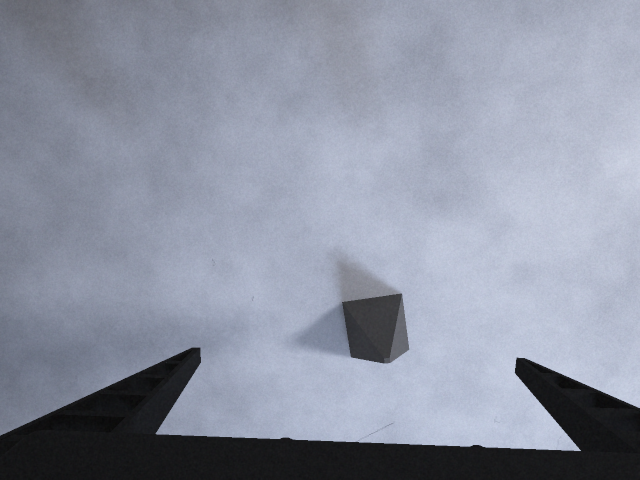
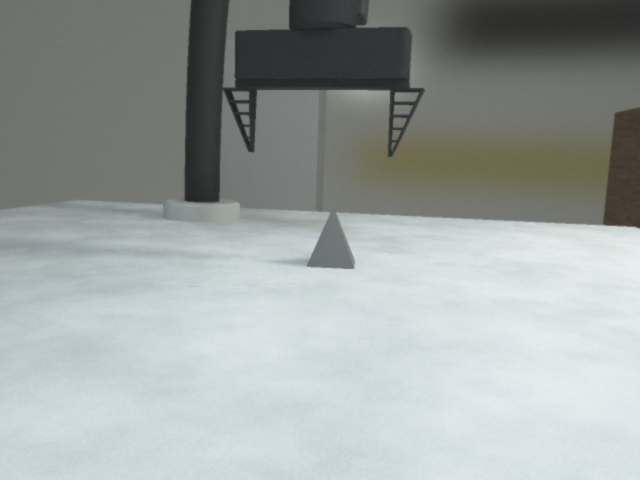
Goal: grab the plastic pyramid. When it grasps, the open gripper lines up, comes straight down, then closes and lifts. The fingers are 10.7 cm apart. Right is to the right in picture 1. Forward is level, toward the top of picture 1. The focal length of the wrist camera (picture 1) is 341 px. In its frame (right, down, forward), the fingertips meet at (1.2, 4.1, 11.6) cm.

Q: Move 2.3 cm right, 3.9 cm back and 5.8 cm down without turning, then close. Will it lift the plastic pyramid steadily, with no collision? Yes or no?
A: No
